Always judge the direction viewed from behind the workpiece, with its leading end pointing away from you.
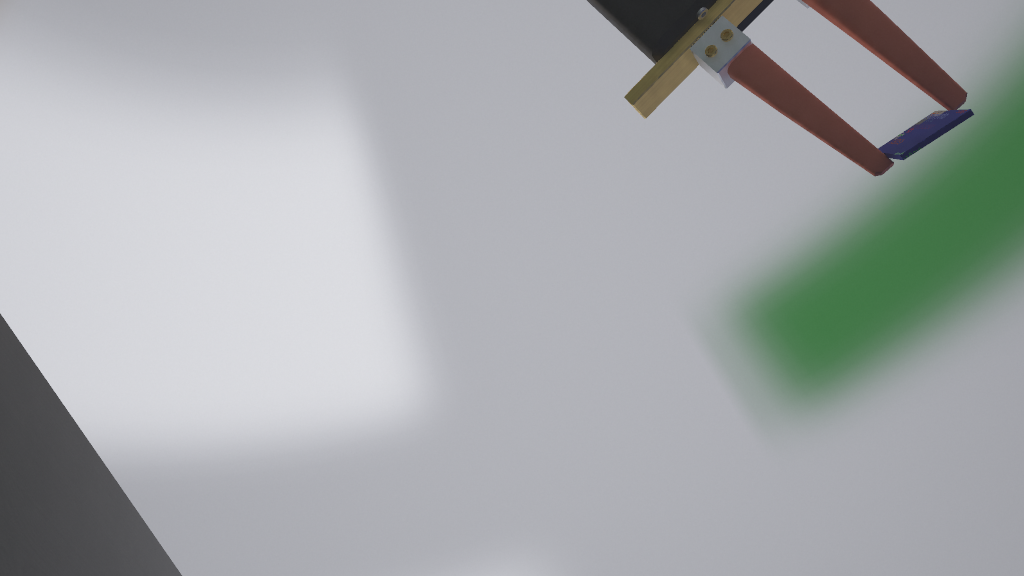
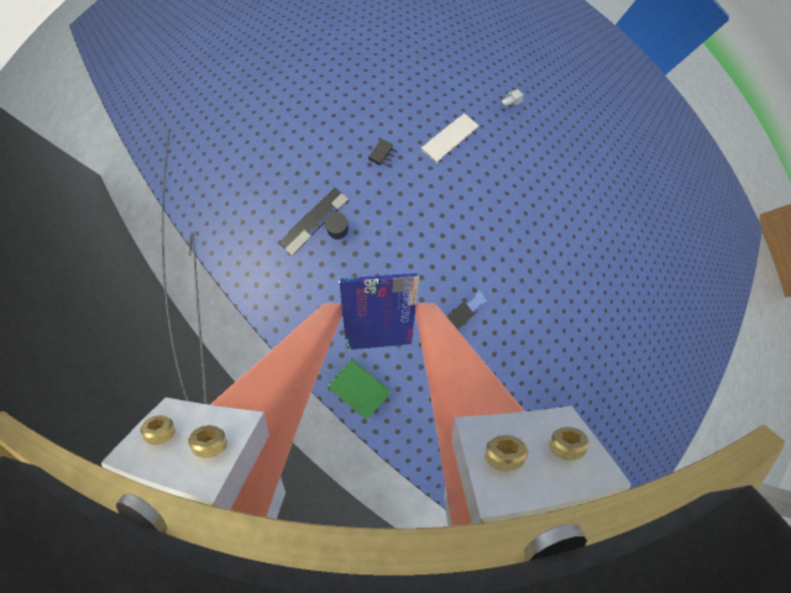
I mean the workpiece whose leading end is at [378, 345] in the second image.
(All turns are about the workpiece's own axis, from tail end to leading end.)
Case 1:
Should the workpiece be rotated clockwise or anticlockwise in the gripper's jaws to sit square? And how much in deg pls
9 degrees clockwise
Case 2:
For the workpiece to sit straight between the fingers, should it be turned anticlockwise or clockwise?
clockwise
